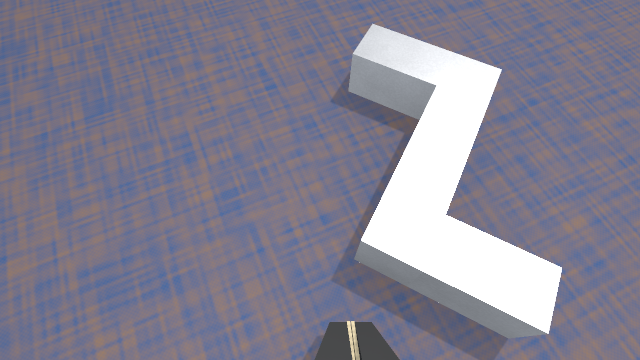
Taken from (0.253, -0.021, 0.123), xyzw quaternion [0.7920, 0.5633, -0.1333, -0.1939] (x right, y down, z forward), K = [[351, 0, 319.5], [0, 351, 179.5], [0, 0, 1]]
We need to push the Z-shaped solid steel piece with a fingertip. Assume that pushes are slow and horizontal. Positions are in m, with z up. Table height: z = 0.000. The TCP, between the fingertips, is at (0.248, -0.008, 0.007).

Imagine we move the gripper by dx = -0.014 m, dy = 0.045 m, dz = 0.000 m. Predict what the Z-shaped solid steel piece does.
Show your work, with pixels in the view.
The push goes from (350, 328) to (457, 239).
In the view, it goes mostly right.
The center of mass is at (431, 159). Projected to the push's height, it's at (428, 164).
The push's line passes below the center of mass.
Pushing right, below the center of mass, turns it counterclockwise.
Answer: It slides, and turns counterclockwise by about 15° (seen from above).
